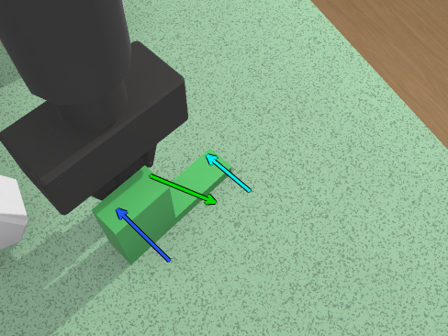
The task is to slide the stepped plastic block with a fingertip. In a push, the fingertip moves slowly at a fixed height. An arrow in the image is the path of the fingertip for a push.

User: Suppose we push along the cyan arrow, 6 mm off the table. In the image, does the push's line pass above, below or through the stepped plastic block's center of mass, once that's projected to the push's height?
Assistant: Above it

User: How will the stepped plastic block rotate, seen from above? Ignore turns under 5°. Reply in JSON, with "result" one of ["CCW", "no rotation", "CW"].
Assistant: {"result": "CCW"}
